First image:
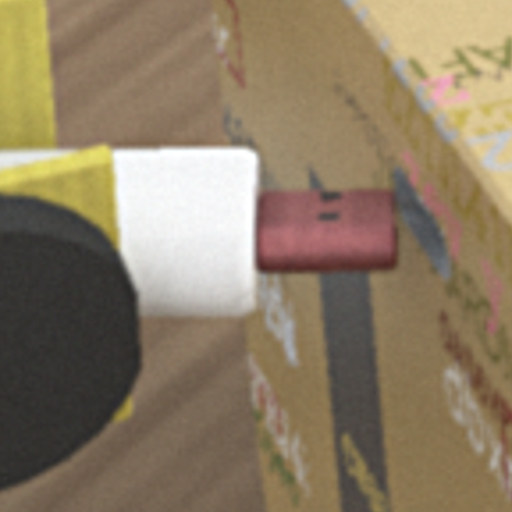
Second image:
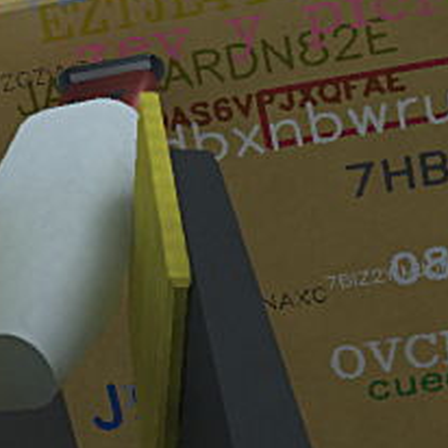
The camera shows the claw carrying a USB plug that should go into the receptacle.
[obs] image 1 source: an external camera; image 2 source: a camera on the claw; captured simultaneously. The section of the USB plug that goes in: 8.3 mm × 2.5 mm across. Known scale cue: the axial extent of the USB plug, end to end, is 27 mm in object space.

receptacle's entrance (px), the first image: (421, 222)
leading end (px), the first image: (397, 229)
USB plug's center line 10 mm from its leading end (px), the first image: (195, 232)
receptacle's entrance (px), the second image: (110, 77)
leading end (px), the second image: (111, 88)
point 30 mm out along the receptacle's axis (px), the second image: (150, 430)
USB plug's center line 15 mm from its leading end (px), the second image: (56, 220)
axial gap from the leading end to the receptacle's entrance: 1 mm
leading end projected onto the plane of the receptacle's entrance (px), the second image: (110, 79)
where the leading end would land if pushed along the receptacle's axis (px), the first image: (421, 224)
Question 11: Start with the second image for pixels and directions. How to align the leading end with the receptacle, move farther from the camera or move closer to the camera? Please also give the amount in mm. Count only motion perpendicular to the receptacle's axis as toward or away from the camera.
0 mm
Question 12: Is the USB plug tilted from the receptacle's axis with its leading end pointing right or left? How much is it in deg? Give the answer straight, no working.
18° right
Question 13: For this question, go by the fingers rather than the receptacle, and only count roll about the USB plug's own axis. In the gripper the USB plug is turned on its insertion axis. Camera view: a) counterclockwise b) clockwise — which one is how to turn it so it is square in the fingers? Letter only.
b
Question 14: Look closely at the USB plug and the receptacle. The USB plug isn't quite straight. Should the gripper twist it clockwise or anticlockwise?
clockwise
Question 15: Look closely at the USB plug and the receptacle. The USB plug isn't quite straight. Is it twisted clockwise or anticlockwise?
anticlockwise
